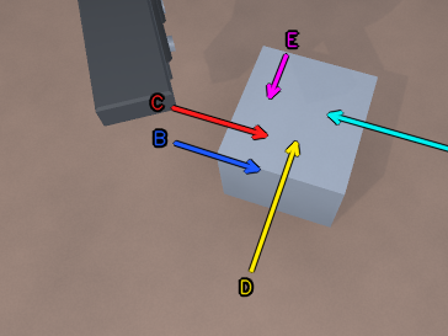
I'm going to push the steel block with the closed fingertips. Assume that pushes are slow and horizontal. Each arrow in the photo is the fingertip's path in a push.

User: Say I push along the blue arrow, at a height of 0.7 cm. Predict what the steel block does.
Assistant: It slides, and turns counterclockwise by about 35° (seen from above).

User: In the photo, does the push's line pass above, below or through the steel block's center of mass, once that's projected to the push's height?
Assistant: Below it

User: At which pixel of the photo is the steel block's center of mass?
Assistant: (297, 138)

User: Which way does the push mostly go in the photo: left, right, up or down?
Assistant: right

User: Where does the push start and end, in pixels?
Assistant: From (175, 143) to (257, 169)
